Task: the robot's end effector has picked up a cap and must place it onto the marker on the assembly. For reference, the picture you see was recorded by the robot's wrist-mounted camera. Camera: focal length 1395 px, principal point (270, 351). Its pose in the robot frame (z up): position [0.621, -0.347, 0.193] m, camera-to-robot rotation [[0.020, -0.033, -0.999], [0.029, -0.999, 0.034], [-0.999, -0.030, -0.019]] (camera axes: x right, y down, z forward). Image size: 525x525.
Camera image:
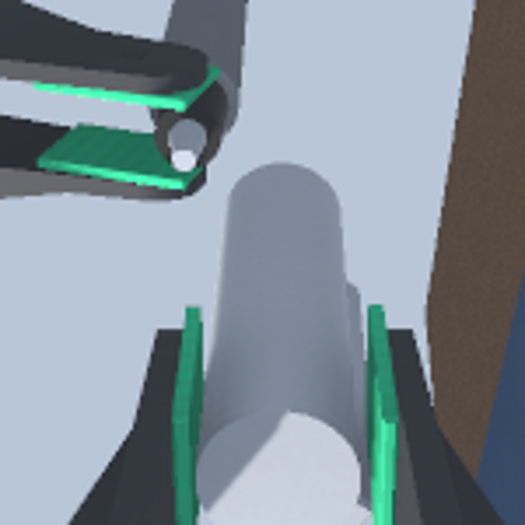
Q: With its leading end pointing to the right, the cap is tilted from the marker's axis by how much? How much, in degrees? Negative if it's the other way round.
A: 0
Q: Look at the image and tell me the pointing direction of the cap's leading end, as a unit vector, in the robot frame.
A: [-0.86, 0.52, -0.02]
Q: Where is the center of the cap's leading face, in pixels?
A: (282, 217)
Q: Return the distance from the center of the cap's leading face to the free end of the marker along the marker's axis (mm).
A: 5.4 mm
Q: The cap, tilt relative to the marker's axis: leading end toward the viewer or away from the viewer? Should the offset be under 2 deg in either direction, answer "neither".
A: neither
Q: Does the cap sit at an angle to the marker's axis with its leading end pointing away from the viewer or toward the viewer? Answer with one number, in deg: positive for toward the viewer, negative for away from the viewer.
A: 0
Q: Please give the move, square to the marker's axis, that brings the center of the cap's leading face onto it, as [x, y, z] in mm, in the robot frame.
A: [2.3, 4.0, 12.1]
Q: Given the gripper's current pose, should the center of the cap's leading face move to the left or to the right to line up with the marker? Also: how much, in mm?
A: Left, 12.3 mm
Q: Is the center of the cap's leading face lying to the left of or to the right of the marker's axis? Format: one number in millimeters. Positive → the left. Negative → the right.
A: -12.3
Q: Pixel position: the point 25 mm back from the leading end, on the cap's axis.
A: (280, 314)
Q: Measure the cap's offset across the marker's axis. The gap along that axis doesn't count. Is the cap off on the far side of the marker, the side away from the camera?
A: Yes
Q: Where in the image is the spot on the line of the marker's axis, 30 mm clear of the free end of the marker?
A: (166, 267)
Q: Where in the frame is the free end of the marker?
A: (184, 160)
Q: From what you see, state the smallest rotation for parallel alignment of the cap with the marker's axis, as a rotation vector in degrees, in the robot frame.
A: [0, 0, 0]
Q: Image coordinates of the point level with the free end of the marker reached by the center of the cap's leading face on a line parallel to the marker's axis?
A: (282, 199)
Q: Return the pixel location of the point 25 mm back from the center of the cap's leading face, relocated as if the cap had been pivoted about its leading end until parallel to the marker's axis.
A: (282, 313)
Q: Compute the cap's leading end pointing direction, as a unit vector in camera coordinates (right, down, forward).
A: [0.01, -0.49, 0.87]
